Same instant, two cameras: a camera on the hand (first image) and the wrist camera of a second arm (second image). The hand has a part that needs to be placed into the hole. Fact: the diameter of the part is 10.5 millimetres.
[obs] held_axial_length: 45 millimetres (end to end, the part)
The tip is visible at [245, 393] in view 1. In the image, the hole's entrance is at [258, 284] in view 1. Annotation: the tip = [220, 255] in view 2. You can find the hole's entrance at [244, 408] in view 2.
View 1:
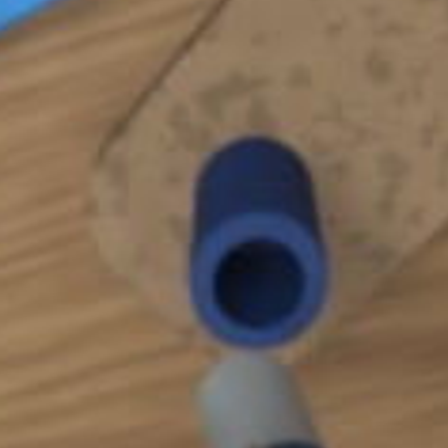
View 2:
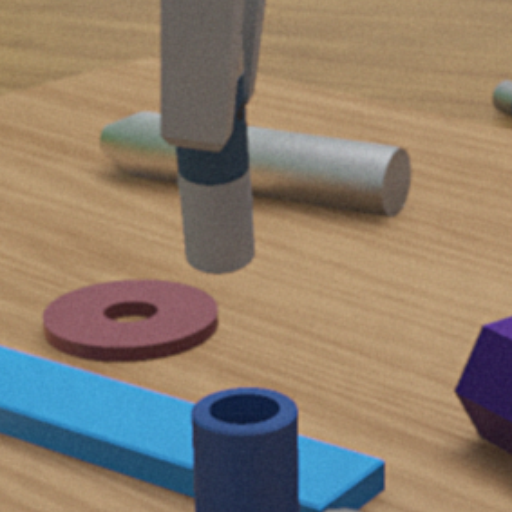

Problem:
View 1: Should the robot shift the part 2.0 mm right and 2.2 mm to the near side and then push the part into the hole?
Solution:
Not yet. Tilt the part's back end 12° left and 10° to the near side, pivoting on its tip. Then make that move, and push it straight in.
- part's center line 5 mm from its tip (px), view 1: [256, 421]
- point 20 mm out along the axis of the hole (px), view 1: [262, 352]
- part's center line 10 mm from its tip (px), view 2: [216, 200]
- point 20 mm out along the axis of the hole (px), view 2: [241, 288]
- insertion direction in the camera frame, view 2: [0.01, 0.94, 0.35]
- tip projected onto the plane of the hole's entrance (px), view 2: [225, 408]
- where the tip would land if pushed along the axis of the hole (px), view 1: [242, 304]
